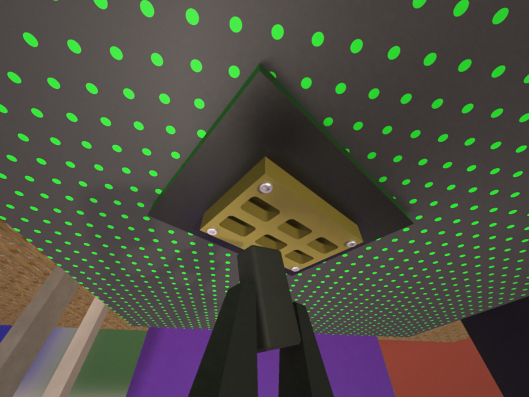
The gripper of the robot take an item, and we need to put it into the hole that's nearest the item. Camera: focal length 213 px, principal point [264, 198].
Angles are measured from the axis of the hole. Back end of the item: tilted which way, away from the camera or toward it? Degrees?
Away from the camera, 8°
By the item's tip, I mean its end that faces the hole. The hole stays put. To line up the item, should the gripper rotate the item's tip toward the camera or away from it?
Rotate the tip 8° away from the camera.
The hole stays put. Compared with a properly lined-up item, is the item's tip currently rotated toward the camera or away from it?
The tip is rotated 8° toward the camera.
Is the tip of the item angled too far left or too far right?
Too far left
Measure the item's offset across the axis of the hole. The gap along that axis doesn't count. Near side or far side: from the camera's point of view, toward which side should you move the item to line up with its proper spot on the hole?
Far side
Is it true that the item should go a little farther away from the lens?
Yes
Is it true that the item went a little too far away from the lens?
No
